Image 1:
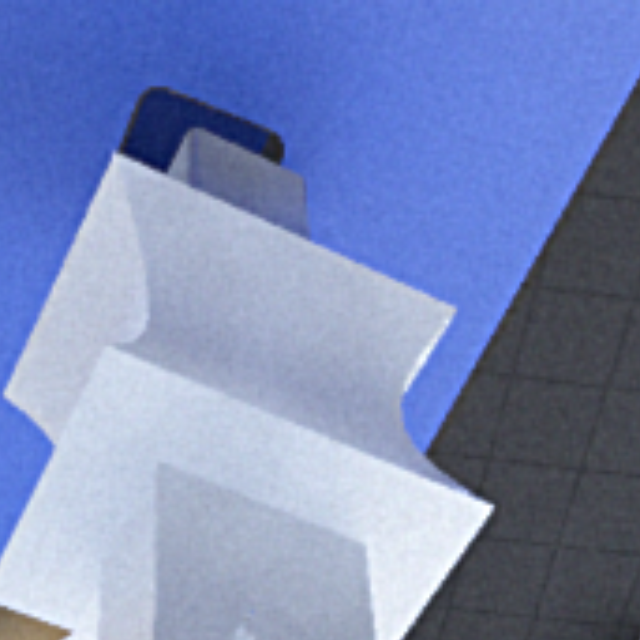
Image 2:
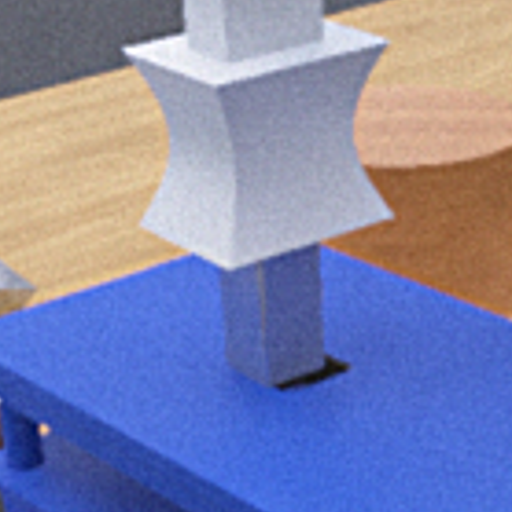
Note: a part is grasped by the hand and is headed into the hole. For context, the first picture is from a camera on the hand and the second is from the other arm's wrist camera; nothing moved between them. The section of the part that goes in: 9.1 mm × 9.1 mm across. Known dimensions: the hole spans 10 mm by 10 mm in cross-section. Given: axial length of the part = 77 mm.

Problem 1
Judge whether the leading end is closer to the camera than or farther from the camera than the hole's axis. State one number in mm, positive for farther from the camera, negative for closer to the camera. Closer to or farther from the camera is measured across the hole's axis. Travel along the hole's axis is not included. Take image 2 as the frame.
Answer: -1.2

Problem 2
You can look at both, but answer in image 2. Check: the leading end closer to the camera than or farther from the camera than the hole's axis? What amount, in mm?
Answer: Closer, 1.2 mm

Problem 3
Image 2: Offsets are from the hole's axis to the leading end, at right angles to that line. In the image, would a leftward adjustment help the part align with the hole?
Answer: No

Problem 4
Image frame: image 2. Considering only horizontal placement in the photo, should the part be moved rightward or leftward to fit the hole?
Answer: It should be moved rightward.

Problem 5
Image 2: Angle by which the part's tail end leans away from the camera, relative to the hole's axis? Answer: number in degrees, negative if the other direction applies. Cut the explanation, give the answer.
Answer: -1

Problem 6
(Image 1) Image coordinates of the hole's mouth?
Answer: (190, 178)

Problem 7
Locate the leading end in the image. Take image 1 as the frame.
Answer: (222, 205)

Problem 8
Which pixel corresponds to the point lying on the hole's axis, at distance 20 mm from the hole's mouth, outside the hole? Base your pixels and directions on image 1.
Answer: (187, 333)

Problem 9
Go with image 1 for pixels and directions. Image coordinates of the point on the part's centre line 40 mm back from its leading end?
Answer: (233, 559)

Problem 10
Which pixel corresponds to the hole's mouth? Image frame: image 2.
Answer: (295, 367)

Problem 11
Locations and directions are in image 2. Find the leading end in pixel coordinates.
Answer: (275, 365)

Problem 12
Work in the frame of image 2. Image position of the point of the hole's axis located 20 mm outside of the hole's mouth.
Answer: (288, 213)

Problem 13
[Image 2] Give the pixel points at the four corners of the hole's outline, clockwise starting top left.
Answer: (237, 367), (299, 343), (352, 367), (290, 392)

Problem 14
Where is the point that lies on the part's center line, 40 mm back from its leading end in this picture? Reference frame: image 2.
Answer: (255, 40)

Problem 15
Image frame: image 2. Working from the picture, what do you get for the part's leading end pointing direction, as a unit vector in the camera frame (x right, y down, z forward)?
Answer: [0.03, 0.85, 0.52]

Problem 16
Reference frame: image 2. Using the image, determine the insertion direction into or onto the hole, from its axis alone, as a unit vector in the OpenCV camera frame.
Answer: [0.02, 0.86, 0.51]

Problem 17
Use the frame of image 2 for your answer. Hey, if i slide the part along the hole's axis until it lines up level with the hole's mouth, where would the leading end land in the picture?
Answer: (275, 372)

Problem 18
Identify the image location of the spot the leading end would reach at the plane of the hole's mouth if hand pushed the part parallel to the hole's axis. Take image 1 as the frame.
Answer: (222, 198)

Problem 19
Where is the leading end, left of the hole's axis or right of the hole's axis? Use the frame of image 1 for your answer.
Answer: Right

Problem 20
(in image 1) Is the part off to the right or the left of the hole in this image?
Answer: The right
